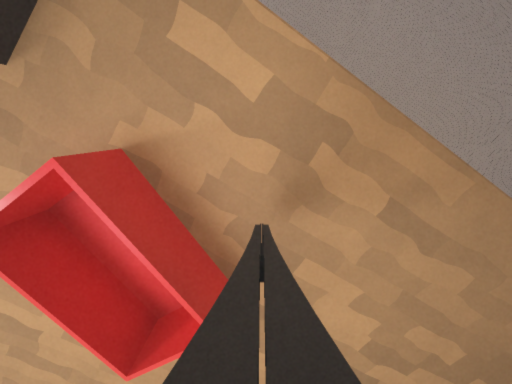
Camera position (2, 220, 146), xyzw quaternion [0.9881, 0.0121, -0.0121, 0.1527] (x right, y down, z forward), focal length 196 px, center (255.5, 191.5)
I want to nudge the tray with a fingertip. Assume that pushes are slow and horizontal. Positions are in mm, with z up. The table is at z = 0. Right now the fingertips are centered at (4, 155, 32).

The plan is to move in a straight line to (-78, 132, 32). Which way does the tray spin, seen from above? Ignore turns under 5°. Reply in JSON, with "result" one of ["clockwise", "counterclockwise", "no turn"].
{"result": "no turn"}
